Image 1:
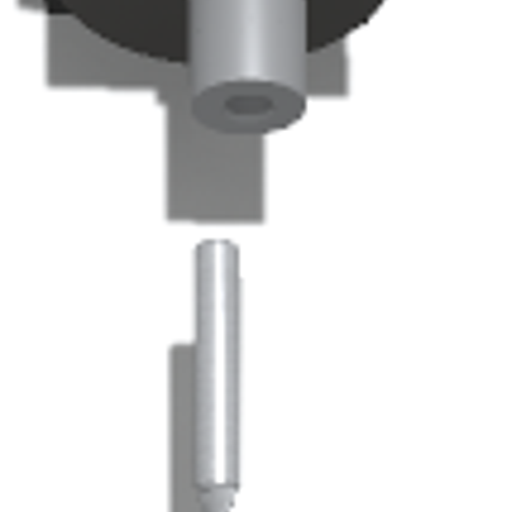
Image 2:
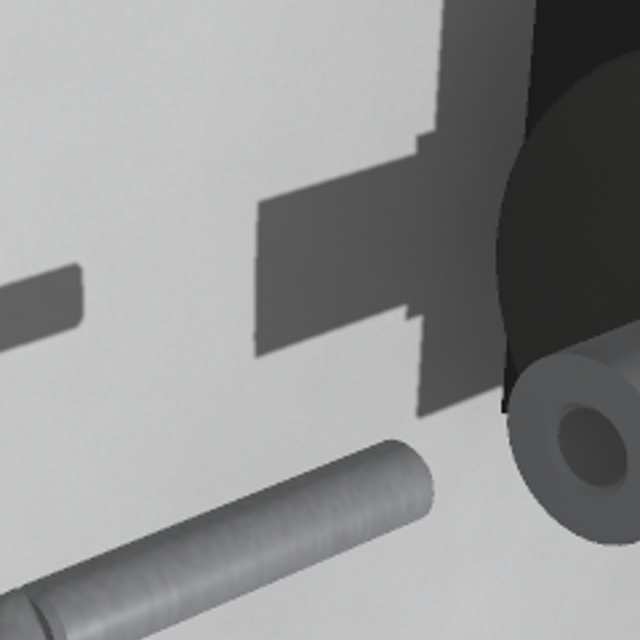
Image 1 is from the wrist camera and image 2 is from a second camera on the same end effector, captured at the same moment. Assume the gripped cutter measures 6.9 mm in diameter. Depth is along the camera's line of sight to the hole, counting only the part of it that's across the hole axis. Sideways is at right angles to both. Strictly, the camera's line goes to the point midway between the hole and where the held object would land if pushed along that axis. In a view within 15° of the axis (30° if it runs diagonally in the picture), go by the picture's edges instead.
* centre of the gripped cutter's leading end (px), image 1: [217, 245]
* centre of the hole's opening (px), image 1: [248, 108]
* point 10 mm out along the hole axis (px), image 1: [248, 170]
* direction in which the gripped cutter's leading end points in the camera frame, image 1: [-0.01, -0.99, 0.15]
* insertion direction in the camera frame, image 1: [-0.01, -0.99, 0.15]
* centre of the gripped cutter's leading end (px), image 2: [408, 477]
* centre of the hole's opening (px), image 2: [586, 449]
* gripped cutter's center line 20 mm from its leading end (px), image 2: [218, 555]
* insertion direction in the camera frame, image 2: [0.86, -0.25, 0.44]
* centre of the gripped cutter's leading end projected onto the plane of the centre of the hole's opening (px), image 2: [591, 401]
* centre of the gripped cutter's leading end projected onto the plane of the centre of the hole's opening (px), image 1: [216, 107]

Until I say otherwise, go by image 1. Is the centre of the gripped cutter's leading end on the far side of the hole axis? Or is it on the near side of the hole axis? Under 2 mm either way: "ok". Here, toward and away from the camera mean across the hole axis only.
ok

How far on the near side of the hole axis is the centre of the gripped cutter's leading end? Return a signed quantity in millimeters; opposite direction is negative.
0.4

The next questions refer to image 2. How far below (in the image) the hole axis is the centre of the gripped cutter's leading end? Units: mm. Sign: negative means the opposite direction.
-3.7

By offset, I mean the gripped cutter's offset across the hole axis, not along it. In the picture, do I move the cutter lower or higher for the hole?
Move it lower in the picture.
